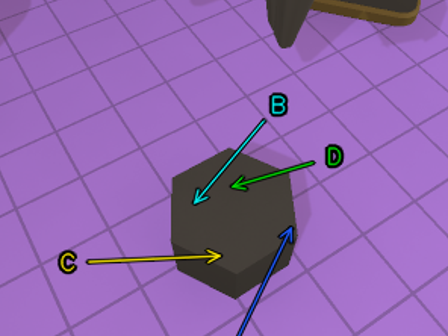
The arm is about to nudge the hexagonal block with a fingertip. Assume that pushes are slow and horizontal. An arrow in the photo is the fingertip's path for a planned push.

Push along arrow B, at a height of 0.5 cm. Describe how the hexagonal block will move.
It slides, and turns counterclockwise by about 40° (seen from above).
